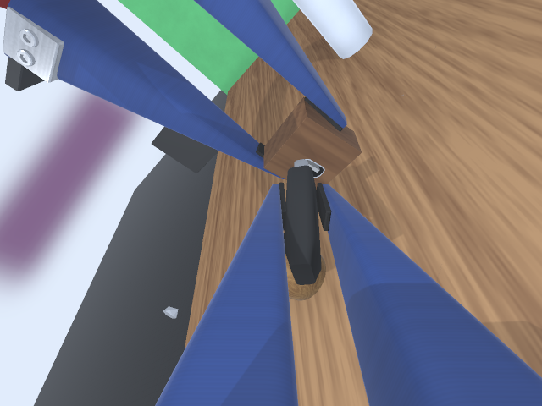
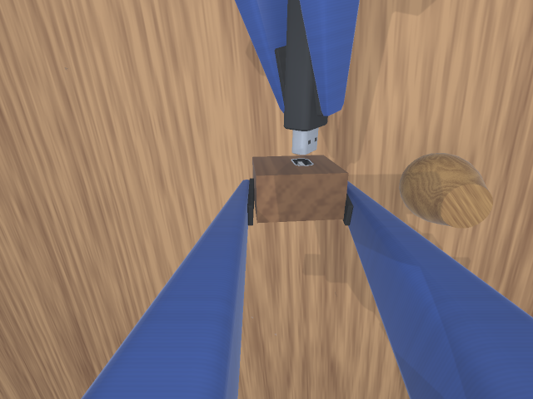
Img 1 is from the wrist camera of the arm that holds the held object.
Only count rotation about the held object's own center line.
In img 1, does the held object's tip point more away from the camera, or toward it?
Away
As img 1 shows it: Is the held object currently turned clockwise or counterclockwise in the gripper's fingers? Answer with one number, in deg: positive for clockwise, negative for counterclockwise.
-15.8
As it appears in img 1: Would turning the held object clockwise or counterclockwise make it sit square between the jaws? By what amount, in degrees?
Clockwise, 15.8 deg
